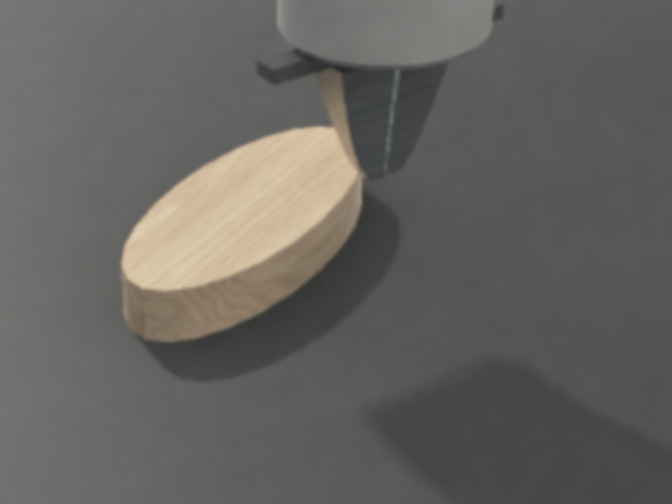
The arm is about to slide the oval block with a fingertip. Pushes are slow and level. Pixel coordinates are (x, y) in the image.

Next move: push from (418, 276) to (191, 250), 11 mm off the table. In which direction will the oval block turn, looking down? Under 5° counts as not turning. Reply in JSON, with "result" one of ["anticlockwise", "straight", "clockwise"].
{"result": "clockwise"}
